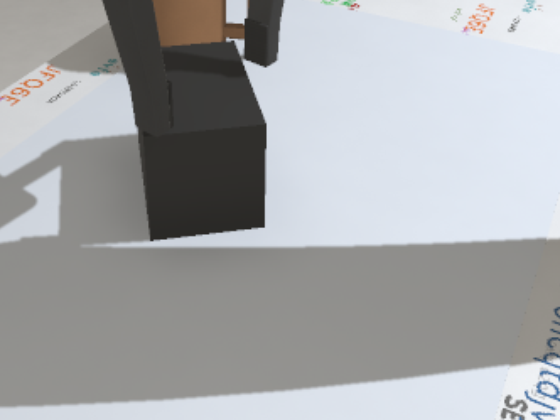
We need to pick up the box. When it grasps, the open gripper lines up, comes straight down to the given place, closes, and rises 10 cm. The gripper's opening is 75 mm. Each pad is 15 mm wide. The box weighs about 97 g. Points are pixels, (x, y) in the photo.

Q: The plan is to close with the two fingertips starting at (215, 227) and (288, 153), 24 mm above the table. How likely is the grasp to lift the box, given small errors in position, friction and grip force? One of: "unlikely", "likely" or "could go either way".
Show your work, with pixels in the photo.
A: Way in: clear.
The fingers overlap it by 43 mm from their tips.
They meet a corner or a slope.
That's too steep for friction to hold.
Answer: unlikely
